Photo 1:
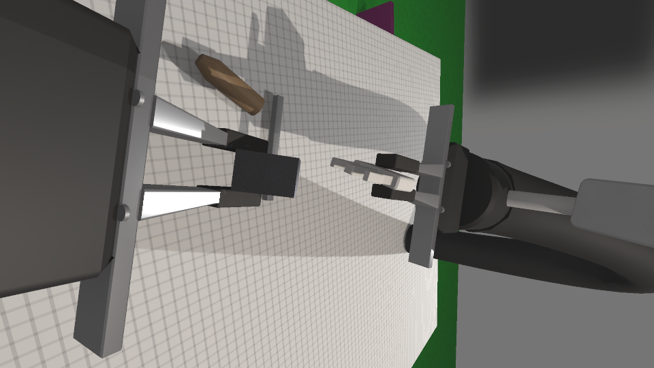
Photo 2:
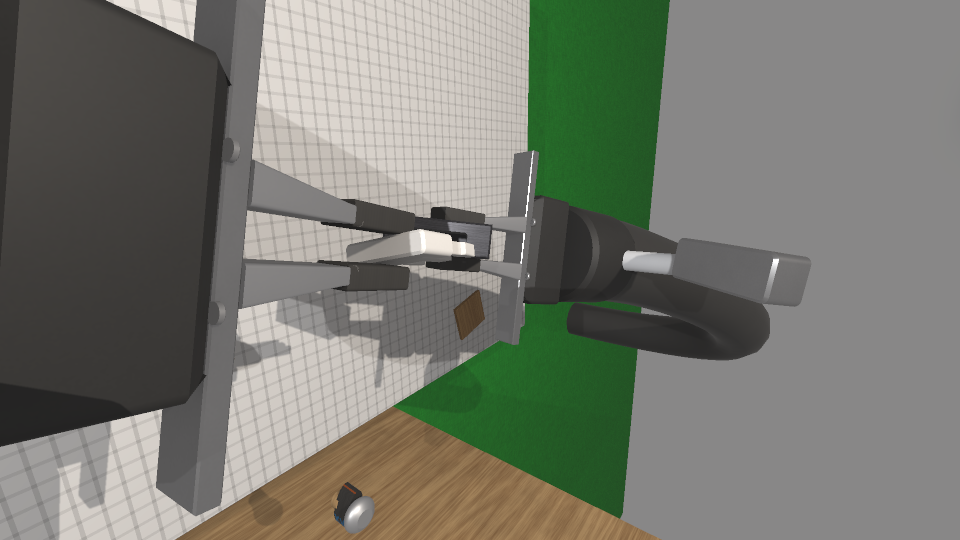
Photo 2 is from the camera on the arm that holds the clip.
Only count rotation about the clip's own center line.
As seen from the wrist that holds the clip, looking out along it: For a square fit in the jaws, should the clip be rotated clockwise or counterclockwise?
Clockwise
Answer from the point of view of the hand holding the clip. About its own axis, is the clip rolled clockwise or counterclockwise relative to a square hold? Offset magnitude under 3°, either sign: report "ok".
Counterclockwise
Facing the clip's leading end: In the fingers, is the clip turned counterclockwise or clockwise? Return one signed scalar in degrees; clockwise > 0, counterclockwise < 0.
13
